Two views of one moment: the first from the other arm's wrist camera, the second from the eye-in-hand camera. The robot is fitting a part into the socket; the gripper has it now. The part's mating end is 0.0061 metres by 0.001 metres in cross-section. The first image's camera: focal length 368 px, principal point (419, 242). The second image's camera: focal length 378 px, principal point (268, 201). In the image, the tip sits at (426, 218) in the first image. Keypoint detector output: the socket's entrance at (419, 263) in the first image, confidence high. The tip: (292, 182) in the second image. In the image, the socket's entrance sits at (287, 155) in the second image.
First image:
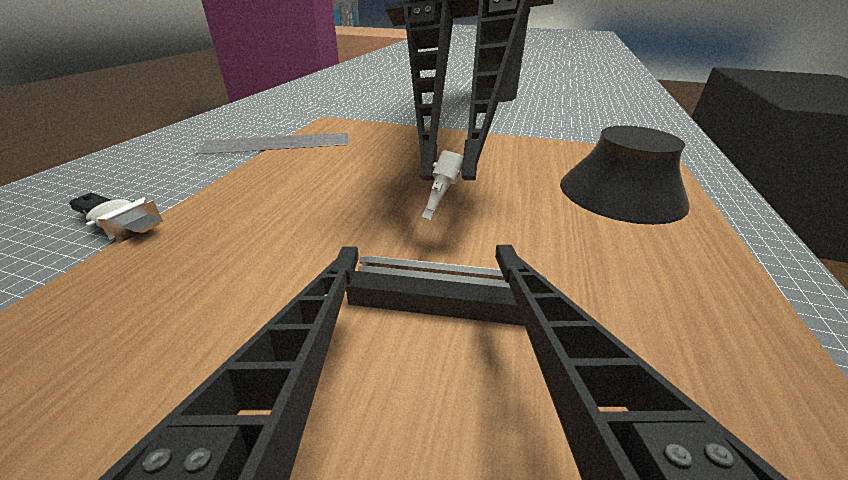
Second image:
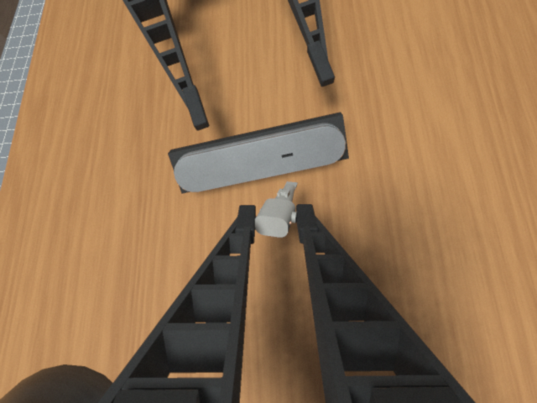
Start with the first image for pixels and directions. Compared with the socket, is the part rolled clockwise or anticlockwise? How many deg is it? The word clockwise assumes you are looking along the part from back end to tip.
clockwise, 12 degrees

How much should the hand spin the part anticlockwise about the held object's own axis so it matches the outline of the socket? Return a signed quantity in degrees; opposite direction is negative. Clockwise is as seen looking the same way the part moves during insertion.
+12

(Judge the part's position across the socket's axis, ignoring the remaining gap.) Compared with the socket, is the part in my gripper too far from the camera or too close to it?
It's too far from the camera.

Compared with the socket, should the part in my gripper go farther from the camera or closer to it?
It should go closer to the camera.

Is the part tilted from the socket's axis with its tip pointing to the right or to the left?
left

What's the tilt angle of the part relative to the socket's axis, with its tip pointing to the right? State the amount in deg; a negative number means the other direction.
-16

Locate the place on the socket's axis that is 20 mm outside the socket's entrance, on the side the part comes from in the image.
(423, 230)

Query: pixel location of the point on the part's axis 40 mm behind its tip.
(450, 162)

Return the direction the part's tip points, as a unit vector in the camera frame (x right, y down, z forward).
[-0.39, 0.90, -0.17]

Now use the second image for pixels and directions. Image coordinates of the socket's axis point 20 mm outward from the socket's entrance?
(288, 166)

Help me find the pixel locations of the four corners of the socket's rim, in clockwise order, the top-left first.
(281, 155), (292, 153), (292, 155), (282, 157)

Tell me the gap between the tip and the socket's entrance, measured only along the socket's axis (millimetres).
29.0 mm

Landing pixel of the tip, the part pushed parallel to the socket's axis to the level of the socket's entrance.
(289, 165)

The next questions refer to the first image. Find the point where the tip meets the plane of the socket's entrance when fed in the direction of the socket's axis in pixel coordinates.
(420, 265)
